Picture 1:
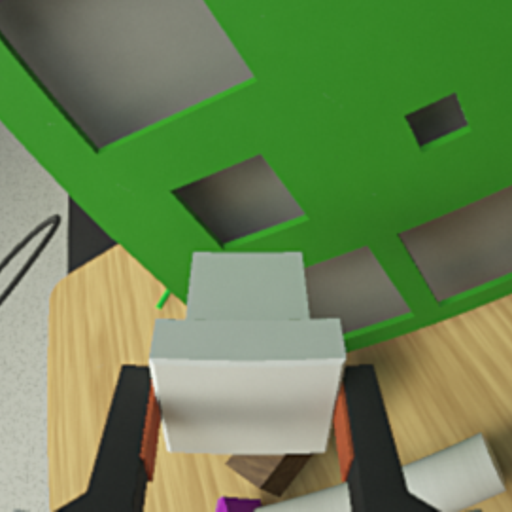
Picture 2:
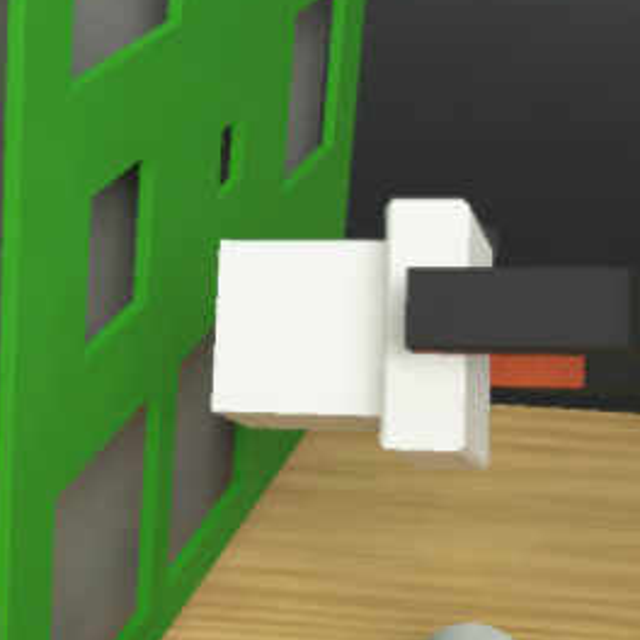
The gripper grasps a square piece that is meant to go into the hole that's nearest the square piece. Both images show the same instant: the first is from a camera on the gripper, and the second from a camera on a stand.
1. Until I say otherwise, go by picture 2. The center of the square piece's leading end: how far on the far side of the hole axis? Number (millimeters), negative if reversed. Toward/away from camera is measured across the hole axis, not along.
1.4

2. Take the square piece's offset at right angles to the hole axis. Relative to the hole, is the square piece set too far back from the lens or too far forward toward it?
Too far back from the lens, 1.4 mm.

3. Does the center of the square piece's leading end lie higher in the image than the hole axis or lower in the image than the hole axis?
Lower

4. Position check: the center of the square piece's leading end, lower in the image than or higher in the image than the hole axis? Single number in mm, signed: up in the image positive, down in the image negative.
-11.5

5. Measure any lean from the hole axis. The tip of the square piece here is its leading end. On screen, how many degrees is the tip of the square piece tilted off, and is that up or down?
10°, down

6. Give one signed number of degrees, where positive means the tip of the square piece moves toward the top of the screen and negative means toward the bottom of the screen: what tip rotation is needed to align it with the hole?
10

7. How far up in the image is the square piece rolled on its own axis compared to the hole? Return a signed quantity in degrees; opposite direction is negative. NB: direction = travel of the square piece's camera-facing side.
30

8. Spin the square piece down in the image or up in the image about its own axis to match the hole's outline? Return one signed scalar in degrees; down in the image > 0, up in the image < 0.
30

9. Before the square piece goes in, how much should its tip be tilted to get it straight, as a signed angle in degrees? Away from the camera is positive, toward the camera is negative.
+2°
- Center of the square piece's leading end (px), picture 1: (247, 290)
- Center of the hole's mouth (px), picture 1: (240, 206)
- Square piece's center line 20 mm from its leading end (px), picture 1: (247, 341)
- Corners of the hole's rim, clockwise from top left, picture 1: (169, 191), (260, 153), (309, 219), (223, 250)
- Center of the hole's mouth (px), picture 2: (120, 252)
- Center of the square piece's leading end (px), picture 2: (235, 337)
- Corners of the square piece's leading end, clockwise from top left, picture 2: (220, 240), (256, 270), (249, 427), (211, 410)
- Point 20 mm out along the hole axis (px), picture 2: (221, 270)
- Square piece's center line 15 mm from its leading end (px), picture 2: (315, 338)
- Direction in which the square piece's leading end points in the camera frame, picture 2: [-0.97, 0.00, 0.25]
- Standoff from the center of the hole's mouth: 24.6 mm
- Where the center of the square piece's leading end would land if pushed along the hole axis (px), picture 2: (111, 313)
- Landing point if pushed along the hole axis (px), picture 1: (249, 230)

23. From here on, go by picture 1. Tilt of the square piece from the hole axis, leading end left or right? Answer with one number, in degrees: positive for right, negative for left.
-1
